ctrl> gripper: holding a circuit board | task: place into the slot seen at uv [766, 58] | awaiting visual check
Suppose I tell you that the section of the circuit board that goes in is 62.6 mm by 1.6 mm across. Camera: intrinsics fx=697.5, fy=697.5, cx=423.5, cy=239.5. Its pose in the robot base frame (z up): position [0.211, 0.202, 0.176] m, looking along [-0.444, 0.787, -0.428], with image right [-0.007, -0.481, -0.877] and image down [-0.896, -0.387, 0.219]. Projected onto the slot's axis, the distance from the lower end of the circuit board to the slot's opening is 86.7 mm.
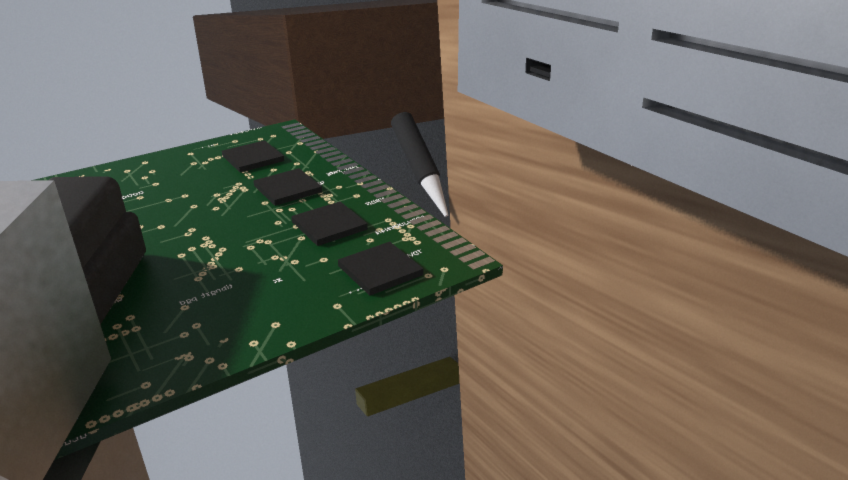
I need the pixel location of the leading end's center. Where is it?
(379, 182)
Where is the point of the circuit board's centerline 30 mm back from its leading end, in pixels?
(198, 235)
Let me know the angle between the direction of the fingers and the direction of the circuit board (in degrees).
56.0 degrees
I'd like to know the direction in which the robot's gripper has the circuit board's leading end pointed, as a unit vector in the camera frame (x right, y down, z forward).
[0.83, -0.29, 0.48]
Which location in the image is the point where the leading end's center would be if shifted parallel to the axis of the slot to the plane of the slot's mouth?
(743, 108)
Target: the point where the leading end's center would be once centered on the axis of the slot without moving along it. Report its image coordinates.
(385, 119)
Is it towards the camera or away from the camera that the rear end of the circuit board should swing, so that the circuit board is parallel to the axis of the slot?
Away
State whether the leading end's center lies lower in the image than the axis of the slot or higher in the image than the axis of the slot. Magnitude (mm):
Lower, 9.4 mm
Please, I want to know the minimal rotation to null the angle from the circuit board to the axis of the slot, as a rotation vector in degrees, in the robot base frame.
[-5, 3, 0]
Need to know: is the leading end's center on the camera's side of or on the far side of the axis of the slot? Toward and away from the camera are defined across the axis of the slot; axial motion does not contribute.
Far side
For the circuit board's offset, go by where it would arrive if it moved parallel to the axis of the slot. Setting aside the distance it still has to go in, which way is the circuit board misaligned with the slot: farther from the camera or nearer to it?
Farther
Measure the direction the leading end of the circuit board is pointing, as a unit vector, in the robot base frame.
[0.04, 0.09, -0.99]
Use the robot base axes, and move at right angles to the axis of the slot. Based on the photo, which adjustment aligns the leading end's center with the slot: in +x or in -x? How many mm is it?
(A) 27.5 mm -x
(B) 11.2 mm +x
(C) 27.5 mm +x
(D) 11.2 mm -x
B
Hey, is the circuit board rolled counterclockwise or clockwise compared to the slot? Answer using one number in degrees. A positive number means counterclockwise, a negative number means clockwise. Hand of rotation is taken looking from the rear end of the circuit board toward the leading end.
-4.1
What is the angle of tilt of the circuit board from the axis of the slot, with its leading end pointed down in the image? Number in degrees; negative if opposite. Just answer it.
-4.3
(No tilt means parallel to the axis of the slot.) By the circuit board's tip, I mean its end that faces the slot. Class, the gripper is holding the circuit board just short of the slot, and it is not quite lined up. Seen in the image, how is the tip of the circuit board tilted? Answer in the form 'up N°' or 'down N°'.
up 4.3°
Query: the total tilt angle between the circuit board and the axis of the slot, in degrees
6.0 degrees
